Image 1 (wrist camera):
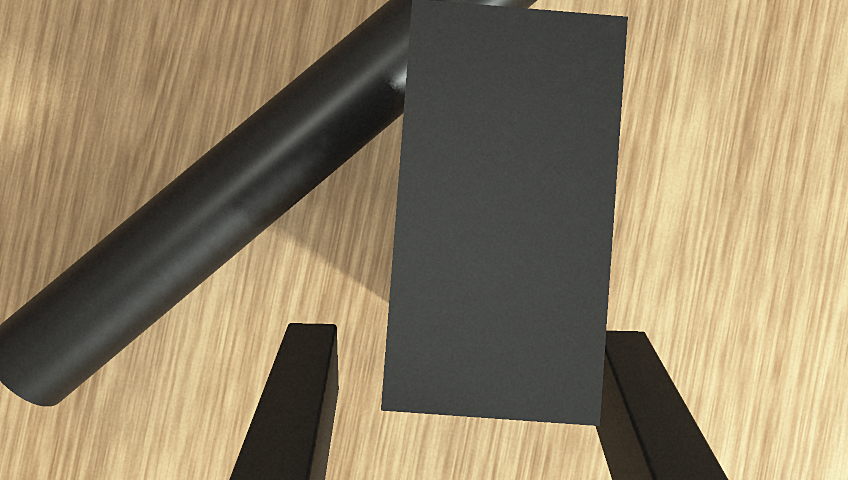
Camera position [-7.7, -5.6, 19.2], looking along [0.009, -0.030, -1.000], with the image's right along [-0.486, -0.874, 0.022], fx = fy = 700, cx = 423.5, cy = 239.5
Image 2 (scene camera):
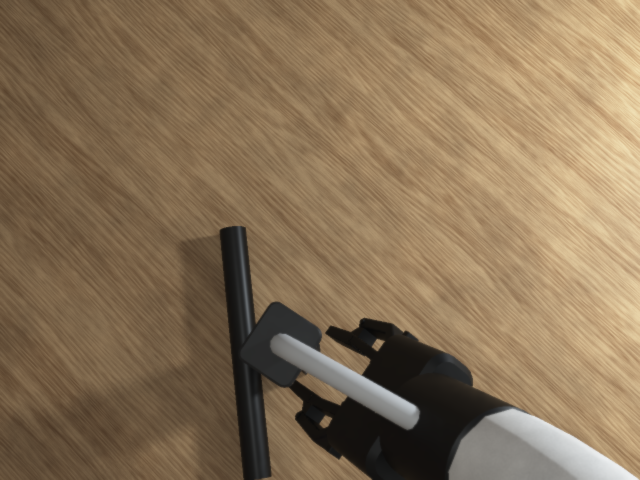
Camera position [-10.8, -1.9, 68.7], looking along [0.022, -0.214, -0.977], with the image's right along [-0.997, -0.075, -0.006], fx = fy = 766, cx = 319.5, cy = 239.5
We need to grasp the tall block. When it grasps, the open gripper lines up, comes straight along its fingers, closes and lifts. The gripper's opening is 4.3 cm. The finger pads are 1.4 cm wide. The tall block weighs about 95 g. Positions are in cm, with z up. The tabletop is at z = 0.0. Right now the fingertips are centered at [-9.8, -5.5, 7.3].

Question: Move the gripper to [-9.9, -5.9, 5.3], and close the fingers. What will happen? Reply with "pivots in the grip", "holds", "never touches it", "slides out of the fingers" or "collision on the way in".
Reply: holds

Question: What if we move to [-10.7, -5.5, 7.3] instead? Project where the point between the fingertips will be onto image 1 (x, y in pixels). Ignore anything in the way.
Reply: [493, 412]

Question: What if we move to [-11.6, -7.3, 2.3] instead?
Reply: [548, 362]

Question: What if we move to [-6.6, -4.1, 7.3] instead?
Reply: [299, 241]

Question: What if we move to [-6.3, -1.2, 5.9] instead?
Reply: [167, 300]
